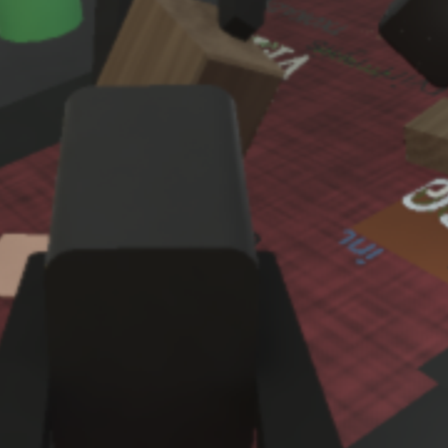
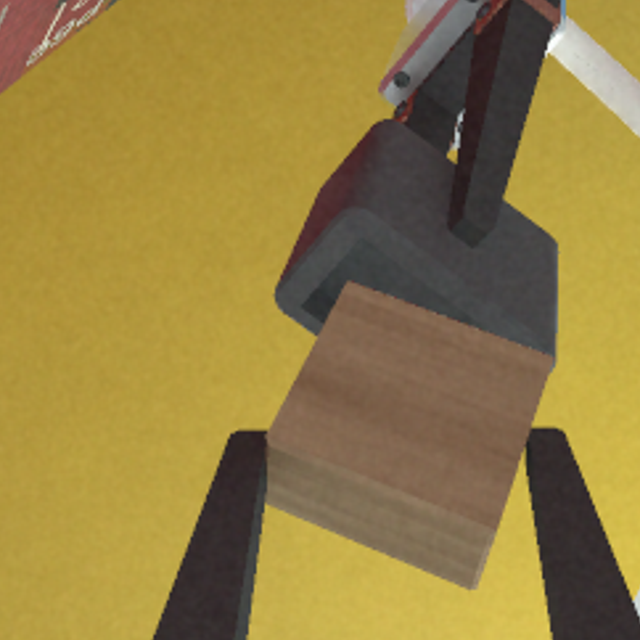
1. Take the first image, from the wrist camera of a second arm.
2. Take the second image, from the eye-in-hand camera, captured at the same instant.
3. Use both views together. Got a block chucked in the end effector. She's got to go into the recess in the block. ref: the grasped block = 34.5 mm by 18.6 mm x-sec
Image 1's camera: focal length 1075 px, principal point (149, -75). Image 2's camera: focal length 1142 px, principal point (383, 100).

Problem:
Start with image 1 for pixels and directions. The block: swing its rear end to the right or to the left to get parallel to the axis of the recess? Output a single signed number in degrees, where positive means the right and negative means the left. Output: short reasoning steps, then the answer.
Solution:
Leading end at (209, 146)
30 mm back along its center line: (147, 70)
If it were straight, that would be at (201, 64)
The difference has a component of 54.1 px to the left
At about 4.8 px/mm, that's 54.1 / 4.8 = 11.3 mm
Its rear end leans asin(11.3 / 30) = 22° that way, so its leading end points to the right
Final answer: 22
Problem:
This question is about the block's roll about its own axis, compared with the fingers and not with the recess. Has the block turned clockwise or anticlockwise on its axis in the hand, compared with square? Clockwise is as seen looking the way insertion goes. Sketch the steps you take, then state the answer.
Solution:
Across its leading end, its midline runs from (173, 222) to (246, 68)
Square in the fingers, that would run from (165, 220) to (254, 71)
So it's rolled about 7° clockwise
Final answer: clockwise
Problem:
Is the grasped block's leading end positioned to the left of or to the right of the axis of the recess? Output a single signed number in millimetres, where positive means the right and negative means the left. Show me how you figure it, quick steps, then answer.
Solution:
Leading end at (209, 146), recess at (148, 211)
Gap along the axis ≈ 17.0 mm
Pushed straight in, it lands at (215, 203)
Its miss has a component of 66.8 px to the right
Scale that way ≈ 5.91 px/mm
Offset = 66.8 / 5.91 = 11.3 mm
Final answer: 11.3
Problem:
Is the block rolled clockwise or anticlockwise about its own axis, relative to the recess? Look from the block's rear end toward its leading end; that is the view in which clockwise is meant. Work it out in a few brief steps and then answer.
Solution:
Across its leading end, its midline runs from (173, 222) to (246, 68)
Matched to the recess, that would run from (208, 219) to (210, 68)
So it's rolled about 26° anticlockwise
Final answer: anticlockwise
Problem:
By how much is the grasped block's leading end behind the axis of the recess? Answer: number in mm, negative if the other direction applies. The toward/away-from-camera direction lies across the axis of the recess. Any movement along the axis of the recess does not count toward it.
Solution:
-0.9
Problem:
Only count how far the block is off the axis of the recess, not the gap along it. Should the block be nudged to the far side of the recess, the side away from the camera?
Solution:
Yes
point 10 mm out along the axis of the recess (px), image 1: (148, 176)
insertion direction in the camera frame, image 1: [0.00, 0.38, -0.93]
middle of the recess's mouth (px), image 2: (408, 329)
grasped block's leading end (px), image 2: (442, 348)
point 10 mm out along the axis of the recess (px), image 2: (400, 361)
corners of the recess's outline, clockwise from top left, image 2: (361, 236), (517, 351), (452, 416), (299, 307)
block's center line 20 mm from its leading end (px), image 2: (399, 450)
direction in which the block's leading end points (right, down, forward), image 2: [0.36, -0.61, 0.70]
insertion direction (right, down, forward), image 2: [0.15, -0.37, 0.92]
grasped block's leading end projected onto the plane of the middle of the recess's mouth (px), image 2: (452, 293)
